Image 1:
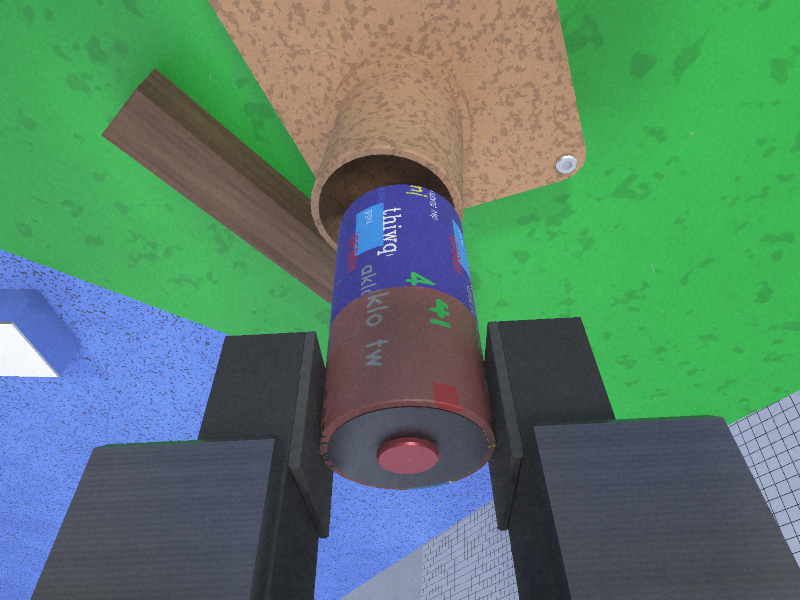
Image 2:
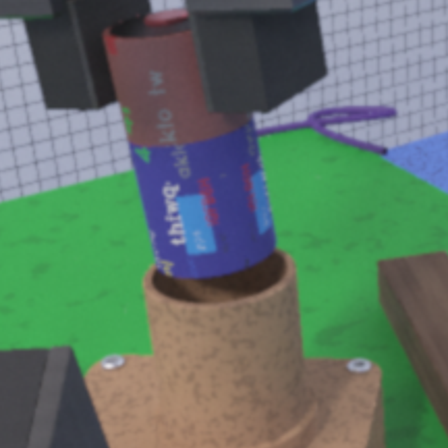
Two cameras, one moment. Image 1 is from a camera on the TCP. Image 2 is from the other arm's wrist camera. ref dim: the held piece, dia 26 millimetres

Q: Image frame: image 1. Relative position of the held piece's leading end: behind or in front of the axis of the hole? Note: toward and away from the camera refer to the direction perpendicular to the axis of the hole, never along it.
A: Behind
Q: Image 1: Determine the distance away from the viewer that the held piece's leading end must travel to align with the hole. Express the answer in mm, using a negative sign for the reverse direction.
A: -3
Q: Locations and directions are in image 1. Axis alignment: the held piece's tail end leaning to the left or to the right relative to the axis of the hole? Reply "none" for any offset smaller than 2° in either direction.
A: Right
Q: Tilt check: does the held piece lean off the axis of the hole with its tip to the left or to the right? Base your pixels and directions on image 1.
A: Left
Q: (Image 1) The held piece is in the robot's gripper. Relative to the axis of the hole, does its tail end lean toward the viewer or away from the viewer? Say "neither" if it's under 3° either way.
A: neither
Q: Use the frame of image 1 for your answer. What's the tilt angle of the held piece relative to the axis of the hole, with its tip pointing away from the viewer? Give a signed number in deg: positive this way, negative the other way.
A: 1
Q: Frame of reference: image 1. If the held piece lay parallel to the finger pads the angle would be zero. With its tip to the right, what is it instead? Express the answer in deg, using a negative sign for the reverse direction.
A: 0
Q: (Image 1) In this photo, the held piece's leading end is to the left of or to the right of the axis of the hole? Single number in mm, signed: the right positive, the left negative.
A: 4
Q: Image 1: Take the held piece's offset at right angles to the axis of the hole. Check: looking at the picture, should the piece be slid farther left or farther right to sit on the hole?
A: Farther left
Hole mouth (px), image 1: x=386, y=214
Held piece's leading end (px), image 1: x=400, y=235
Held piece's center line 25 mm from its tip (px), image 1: x=403, y=324
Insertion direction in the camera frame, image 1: [0.08, -0.72, 0.69]
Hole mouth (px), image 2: x=219, y=271
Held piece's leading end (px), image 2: x=216, y=253
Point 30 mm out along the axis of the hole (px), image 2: x=204, y=137
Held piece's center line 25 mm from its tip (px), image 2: x=193, y=141
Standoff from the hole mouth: 2 mm
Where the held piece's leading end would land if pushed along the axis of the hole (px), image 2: x=217, y=262
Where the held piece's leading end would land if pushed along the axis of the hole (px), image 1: x=401, y=229
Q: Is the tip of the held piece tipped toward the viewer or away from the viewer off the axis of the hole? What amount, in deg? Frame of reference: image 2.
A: Toward, 3°
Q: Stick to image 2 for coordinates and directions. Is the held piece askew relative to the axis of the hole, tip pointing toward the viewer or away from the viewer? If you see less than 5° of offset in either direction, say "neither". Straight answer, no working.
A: neither
